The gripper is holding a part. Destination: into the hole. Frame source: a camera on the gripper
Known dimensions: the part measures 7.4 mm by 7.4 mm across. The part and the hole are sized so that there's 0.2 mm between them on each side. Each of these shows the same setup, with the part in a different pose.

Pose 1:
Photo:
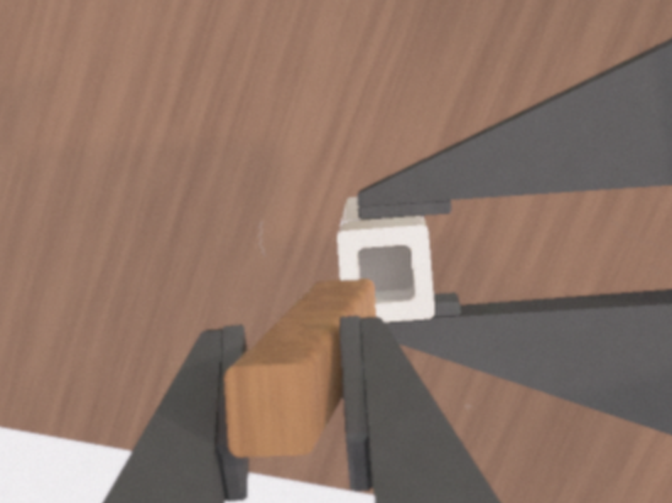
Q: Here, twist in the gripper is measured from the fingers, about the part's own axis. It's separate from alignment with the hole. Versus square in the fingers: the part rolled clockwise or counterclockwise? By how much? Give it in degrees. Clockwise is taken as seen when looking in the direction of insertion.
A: 0°
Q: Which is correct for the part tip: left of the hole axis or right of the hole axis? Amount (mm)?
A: left, 4.9 mm
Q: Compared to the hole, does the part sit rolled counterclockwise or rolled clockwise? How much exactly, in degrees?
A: 0°
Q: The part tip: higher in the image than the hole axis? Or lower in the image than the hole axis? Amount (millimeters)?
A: 0.0 mm
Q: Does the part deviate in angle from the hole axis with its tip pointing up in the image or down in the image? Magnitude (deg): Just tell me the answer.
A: 0°
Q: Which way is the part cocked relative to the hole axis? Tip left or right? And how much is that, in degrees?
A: right, 7°
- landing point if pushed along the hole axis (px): (350, 274)
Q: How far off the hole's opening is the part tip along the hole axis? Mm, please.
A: Hard to tell from nearly end-on: roughly 21 to 39 mm. A side view would help.

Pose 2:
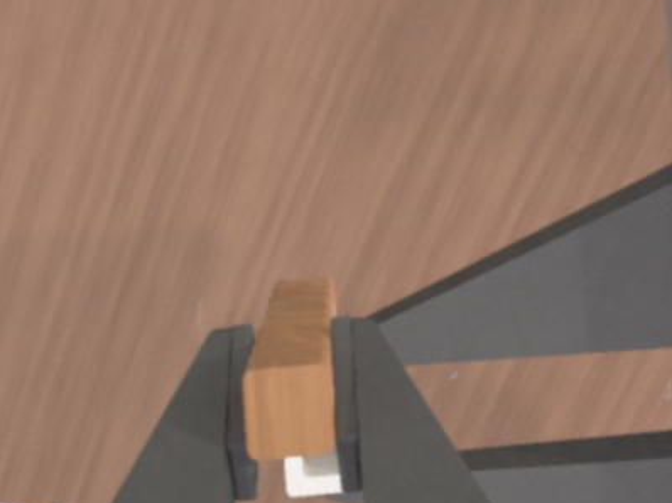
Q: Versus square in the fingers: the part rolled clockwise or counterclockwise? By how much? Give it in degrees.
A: 0°
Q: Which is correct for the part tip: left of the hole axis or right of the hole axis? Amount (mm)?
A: left, 2.4 mm
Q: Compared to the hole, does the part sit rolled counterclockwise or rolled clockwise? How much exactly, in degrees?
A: 0°
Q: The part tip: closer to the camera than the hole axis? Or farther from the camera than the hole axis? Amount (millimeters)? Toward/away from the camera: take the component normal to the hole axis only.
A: closer, 29.8 mm
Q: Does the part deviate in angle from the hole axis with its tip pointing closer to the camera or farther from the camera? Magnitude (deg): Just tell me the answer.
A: farther, 2°
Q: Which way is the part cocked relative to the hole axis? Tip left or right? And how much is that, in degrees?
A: right, 2°
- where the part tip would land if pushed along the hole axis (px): (305, 249)
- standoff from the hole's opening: 38.7 mm

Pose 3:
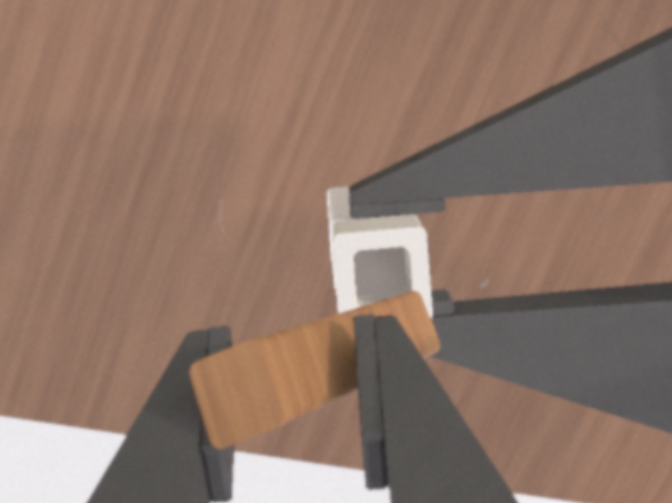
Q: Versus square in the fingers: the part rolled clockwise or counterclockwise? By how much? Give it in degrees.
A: counterclockwise, 17°
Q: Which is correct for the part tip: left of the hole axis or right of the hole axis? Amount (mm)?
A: right, 0.8 mm
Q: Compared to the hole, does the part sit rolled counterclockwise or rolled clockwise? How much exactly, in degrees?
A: counterclockwise, 19°
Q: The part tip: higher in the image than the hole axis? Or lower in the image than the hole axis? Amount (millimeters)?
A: lower, 1.0 mm
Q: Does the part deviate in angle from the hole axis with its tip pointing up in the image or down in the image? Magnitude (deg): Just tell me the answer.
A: down, 6°
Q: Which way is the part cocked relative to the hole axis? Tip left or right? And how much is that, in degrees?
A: right, 25°
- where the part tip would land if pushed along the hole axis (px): (388, 285)
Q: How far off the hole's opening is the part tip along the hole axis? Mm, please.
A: Hard to tell from nearly end-on: roughly 19 to 37 mm. A side view would help.

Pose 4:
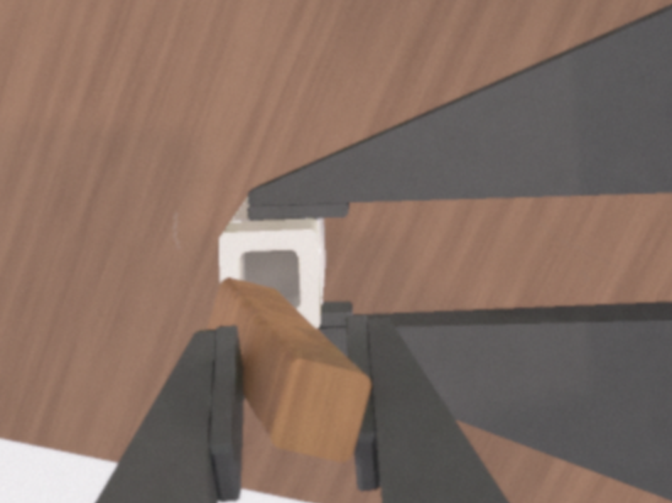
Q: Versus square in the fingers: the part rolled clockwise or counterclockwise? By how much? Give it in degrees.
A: clockwise, 21°
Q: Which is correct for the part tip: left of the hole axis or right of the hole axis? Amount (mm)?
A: left, 2.3 mm
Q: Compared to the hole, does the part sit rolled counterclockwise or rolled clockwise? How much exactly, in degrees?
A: clockwise, 18°
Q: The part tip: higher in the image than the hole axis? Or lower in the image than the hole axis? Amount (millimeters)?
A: lower, 1.4 mm
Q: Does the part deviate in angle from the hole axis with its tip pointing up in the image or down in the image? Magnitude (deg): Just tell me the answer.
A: down, 1°
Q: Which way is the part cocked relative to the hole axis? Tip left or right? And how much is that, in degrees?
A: left, 14°
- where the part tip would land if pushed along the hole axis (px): (251, 292)
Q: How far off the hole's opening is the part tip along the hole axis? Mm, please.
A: Hard to tell from nearly end-on: roughly 9 to 26 mm. A side view would help.

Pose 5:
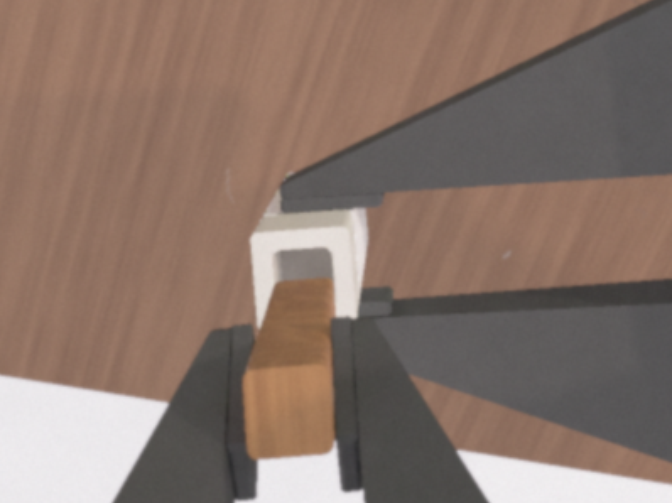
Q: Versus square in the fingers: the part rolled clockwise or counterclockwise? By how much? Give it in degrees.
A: 0°
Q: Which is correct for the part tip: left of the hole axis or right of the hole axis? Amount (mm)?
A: right, 1.3 mm
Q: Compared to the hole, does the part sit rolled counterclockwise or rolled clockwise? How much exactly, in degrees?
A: 0°
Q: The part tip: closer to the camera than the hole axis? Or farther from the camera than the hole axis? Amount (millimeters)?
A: farther, 0.5 mm
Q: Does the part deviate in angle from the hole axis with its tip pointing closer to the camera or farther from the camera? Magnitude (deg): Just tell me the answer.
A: farther, 6°
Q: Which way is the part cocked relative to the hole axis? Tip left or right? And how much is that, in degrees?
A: left, 1°
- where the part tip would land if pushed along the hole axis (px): (312, 286)
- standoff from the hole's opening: 10.5 mm

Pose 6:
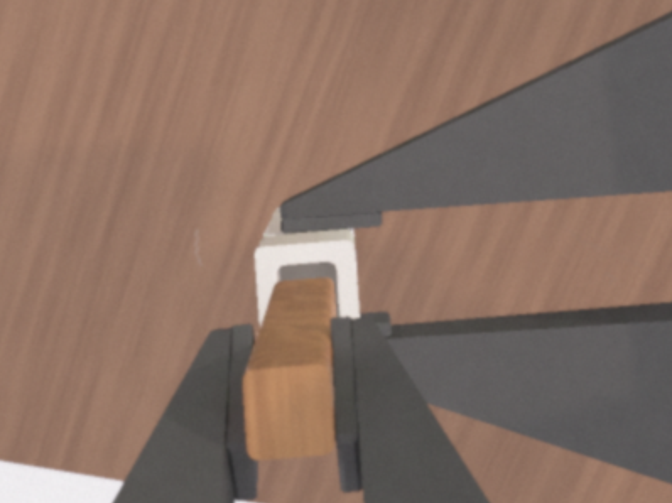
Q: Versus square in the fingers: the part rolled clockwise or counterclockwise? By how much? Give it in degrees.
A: 0°
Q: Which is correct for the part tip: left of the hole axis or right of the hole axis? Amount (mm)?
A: 0.0 mm
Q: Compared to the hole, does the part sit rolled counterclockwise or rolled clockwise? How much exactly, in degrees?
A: 0°
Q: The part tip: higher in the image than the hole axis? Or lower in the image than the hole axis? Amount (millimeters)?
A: 0.0 mm
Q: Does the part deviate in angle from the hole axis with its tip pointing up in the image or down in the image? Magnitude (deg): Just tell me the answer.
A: 0°
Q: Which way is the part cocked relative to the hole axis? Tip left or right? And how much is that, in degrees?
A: 0°
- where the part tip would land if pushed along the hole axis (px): (307, 294)
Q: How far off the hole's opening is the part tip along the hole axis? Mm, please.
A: Hard to tell from nearly end-on: roughly 6 to 23 mm. A side view would help.

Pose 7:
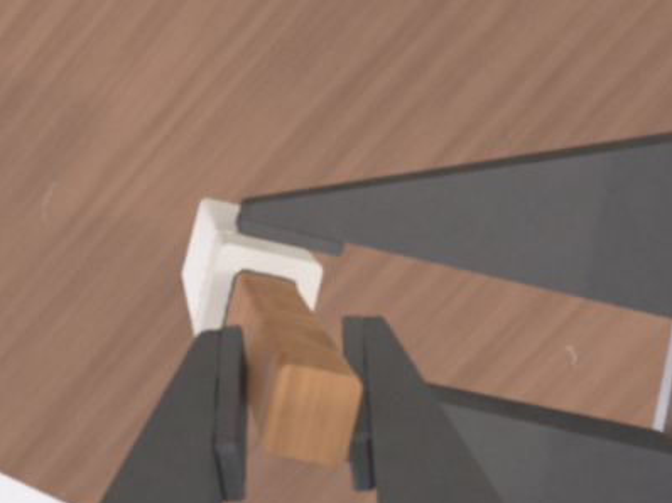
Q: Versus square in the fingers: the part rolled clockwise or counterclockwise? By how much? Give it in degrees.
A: clockwise, 18°
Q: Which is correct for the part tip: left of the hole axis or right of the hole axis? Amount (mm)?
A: 0.0 mm
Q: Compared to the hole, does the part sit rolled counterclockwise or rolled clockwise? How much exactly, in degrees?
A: 0°
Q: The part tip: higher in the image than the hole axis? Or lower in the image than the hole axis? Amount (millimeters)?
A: 0.0 mm
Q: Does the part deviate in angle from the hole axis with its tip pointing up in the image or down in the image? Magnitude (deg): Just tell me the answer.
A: 0°
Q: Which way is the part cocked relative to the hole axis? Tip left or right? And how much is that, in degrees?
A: 0°
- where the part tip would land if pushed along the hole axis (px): (260, 306)
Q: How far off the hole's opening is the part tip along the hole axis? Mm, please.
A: Hard to tell from nearly end-on: roughly 0 to 13 mm. A side view would help.

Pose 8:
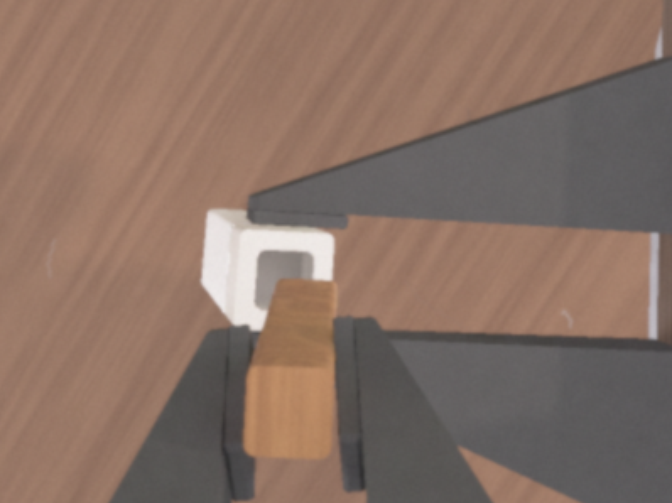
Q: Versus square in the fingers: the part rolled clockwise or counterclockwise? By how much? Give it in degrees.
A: clockwise, 7°
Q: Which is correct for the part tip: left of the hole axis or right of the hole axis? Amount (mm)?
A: left, 0.2 mm
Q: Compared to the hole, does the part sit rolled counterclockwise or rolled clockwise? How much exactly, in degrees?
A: counterclockwise, 2°
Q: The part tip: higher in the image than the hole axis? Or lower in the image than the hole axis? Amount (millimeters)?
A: lower, 1.5 mm
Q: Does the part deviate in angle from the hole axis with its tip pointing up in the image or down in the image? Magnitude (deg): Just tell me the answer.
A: up, 3°
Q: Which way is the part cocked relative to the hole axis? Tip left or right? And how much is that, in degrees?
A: right, 12°
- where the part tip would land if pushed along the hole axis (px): (283, 292)
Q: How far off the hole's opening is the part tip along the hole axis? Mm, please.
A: Hard to tell from nearly end-on: roughly 12 to 30 mm. A side view would help.
